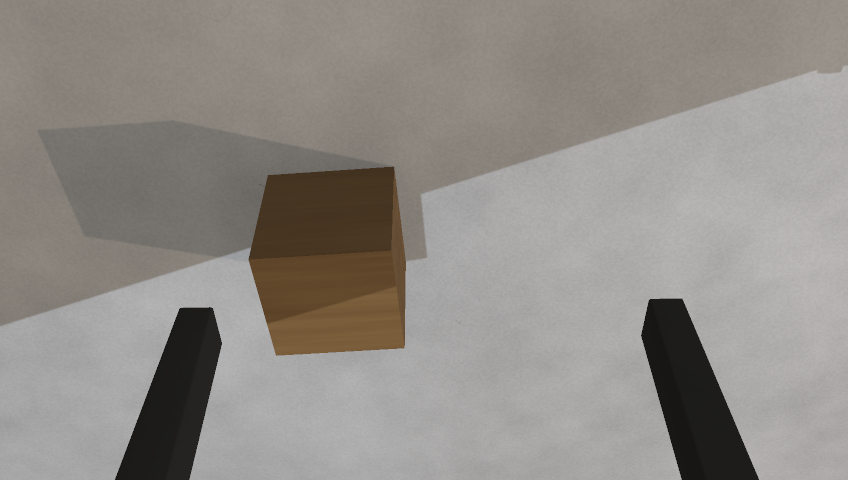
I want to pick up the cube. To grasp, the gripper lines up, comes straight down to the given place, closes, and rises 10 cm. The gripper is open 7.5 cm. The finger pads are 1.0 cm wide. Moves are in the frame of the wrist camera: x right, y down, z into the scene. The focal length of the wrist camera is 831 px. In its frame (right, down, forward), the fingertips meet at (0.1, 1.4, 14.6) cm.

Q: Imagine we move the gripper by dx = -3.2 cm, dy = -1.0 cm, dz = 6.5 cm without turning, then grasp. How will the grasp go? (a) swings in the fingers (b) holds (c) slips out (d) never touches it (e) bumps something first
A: b

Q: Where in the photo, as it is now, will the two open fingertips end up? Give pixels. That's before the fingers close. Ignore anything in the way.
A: (156, 259) and (451, 254)

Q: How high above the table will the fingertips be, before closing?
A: 1.8 cm
